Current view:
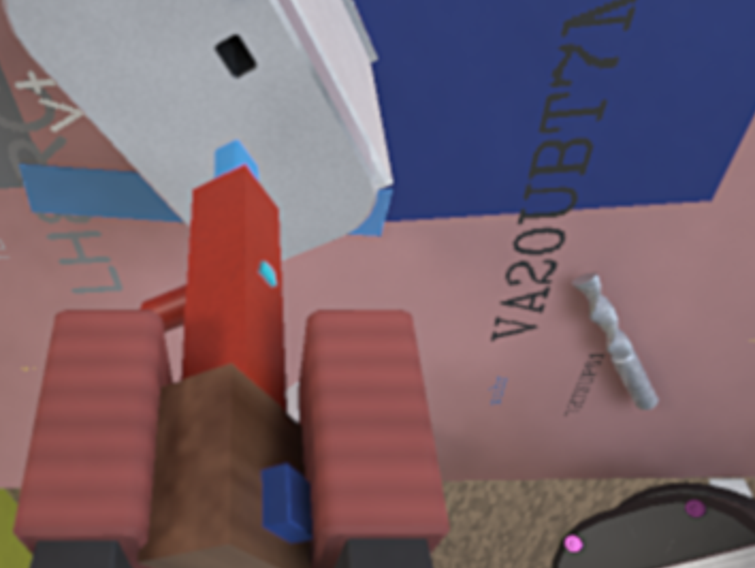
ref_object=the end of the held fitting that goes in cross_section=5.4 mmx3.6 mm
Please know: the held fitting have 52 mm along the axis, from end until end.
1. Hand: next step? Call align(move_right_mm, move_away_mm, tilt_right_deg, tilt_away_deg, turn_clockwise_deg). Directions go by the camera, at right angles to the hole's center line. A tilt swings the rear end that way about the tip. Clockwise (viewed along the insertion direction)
align(-0.1, 0.1, 0, 0, 0)

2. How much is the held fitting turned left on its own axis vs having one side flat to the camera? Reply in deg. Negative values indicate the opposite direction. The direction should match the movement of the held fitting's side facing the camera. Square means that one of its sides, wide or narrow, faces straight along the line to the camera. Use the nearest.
32

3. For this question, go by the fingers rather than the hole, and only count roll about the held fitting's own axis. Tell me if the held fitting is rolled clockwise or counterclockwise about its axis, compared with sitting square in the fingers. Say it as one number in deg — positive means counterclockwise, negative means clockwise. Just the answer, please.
31
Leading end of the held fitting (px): [236, 158]
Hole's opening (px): [236, 56]
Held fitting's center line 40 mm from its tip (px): [234, 448]
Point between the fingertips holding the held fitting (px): [235, 355]
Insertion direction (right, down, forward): [-0.02, -0.84, 0.54]
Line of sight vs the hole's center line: 31°
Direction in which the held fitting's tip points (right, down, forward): [-0.01, -0.84, 0.54]
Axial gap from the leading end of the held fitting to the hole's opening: 22 mm
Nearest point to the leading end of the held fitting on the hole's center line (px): [235, 159]
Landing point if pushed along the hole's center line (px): [237, 56]
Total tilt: 0°
